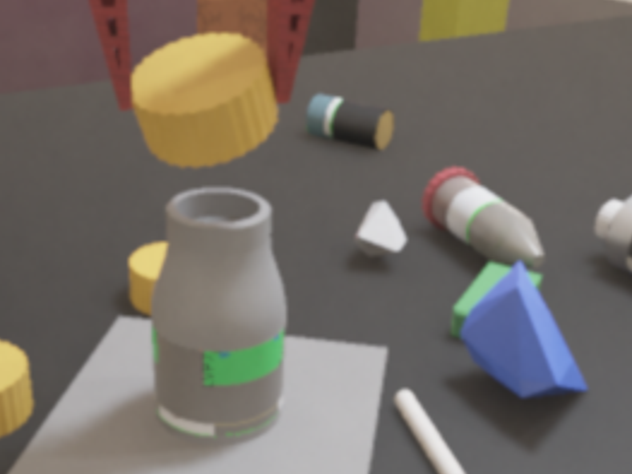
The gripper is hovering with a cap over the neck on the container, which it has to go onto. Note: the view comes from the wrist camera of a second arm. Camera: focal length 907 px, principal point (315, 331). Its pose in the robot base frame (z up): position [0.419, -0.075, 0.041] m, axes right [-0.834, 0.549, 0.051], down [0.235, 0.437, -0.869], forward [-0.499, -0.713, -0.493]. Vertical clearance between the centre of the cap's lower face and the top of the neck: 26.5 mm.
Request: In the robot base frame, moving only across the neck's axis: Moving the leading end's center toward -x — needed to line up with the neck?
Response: yes
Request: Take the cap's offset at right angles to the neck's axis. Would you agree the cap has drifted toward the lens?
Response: Yes
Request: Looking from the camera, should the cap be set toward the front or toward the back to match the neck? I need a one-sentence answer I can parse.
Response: It should be set toward the back.
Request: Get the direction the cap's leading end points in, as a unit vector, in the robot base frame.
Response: [-0.35, -0.14, -0.92]
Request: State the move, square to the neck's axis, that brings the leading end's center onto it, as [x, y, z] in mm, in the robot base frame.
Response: [-3.5, -2.8, 0.0]
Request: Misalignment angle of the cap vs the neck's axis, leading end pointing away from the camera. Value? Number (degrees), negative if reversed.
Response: 17
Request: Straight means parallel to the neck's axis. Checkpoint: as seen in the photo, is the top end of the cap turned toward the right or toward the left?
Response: left
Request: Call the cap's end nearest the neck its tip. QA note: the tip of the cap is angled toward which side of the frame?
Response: Right
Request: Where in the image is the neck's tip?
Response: (218, 206)
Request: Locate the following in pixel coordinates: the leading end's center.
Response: (212, 124)
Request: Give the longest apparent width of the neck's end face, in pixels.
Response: 100 px
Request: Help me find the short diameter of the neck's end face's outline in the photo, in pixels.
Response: 37 px
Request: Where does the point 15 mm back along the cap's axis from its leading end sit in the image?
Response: (198, 78)
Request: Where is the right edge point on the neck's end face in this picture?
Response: (268, 207)
